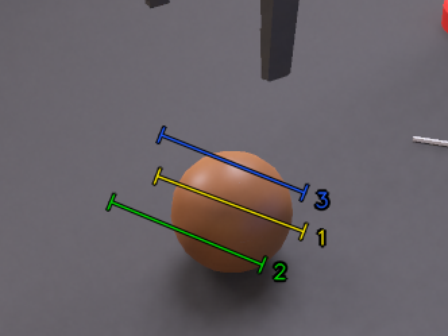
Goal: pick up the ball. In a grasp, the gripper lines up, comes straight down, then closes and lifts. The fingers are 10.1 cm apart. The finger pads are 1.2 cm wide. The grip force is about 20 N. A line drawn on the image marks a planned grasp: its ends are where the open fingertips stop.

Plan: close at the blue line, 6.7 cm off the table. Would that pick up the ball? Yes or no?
No
